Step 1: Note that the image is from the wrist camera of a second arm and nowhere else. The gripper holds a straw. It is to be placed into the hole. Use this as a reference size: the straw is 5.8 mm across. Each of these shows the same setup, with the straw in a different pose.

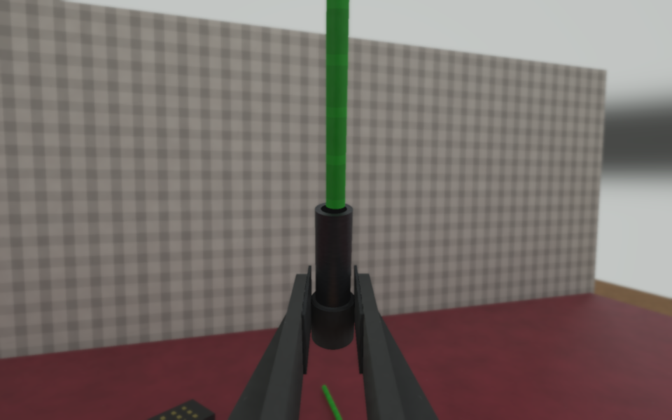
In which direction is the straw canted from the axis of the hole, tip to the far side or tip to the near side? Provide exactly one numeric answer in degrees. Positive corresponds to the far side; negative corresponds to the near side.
0
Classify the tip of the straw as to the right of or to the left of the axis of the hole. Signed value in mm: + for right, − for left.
0
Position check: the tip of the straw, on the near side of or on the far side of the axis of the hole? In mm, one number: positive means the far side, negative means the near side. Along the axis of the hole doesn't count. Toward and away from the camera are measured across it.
0
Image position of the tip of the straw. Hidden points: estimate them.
[335, 205]
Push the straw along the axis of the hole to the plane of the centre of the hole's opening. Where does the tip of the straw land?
[335, 208]

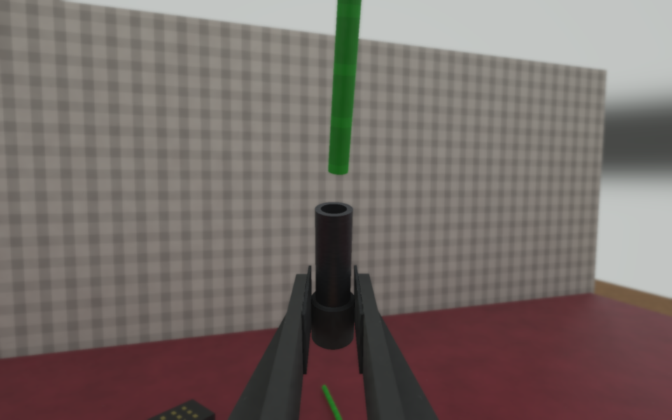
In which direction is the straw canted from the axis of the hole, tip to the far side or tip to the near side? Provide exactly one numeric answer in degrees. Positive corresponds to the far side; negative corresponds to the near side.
4
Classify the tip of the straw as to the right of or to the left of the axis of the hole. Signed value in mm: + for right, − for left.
1
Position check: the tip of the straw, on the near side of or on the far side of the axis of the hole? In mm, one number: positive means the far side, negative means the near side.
-2
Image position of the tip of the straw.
[338, 171]
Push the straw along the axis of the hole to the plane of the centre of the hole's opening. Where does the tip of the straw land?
[337, 211]
